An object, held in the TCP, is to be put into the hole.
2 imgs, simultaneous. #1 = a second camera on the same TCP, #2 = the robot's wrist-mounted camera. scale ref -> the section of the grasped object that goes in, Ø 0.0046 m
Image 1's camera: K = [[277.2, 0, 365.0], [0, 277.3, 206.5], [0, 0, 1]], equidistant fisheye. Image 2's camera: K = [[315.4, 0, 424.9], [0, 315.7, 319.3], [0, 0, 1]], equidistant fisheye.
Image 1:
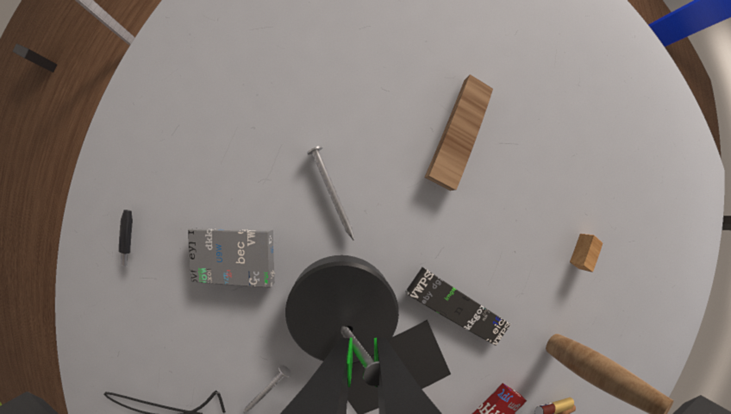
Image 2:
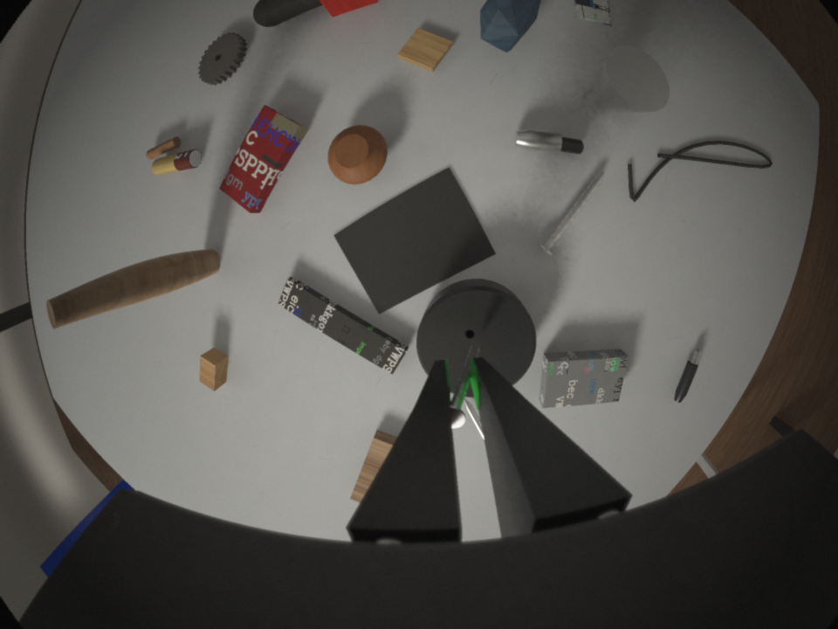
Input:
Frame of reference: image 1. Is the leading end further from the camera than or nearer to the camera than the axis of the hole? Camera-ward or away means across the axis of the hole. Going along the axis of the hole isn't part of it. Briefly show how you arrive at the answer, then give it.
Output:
Image 1: leading end at (342, 326), hole at (348, 329)
Image 2: leading end at (477, 341), hole at (470, 334)
Let g be the gap along the axis, d the offset away from image 1's camera, and s the offset to the right in image 1
s ≈ -3.6 mm
In image 1 it looks -2.1 mm out along the axis: 0.43 g + 0.9 d + 0.02 s = -2.1
In image 2 it looks 4.1 mm out along the axis: 0.35 g - 0.94 d + 0.03 s = 4.1
Solving: g = 2.6 mm, d = -3.5 mm
=> Nearer
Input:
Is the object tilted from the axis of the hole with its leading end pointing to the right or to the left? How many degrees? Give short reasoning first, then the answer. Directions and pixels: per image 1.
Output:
Leading end at (342, 326)
50 mm back along its center line: (368, 364)
If it were straight, that would be at (345, 376)
The difference has a component of 24.8 px to the right
At about 2.53 px/mm, that's 24.8 / 2.53 = 9.8 mm
Its back end leans asin(9.8 / 50) = 11° that way, so its leading end points to the left
=> Left, 11°
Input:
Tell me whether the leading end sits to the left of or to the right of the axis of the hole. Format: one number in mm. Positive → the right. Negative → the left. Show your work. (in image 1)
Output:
Leading end at (342, 326), hole at (348, 329)
Gap along the axis ≈ 2.7 mm
Pushed straight in, it lands at (342, 324)
Its miss has a component of 6.3 px to the left
Scale that way ≈ 1.75 px/mm
Offset = 6.3 / 1.75 = 3.6 mm
=> -3.6
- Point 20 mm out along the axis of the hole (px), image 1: (350, 346)
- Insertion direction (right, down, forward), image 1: [-0.10, 0.00, 0.99]
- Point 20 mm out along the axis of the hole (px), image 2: (470, 349)
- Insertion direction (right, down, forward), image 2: [0.12, -0.31, 0.94]
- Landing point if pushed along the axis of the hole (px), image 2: (477, 339)
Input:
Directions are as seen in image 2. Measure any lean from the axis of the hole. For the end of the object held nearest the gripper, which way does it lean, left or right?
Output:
left
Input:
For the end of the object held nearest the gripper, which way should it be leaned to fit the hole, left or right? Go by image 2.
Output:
right
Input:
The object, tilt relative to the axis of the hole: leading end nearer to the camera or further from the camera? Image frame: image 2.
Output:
Nearer
